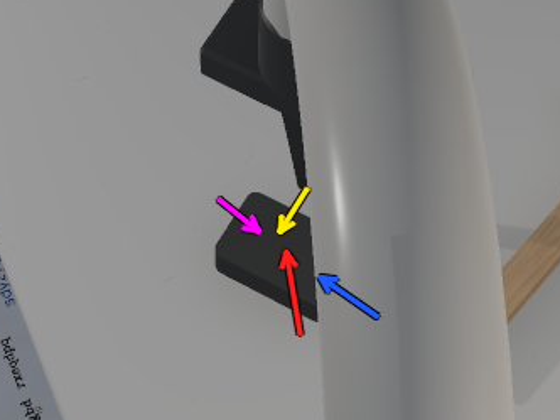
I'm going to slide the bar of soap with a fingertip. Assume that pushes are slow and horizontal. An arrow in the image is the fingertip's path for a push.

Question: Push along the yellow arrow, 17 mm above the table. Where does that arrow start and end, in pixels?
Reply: From (306, 189) to (280, 231)

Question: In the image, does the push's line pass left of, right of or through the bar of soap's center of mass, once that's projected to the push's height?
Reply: Left of it

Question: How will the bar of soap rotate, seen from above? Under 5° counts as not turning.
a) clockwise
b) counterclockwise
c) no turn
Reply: b
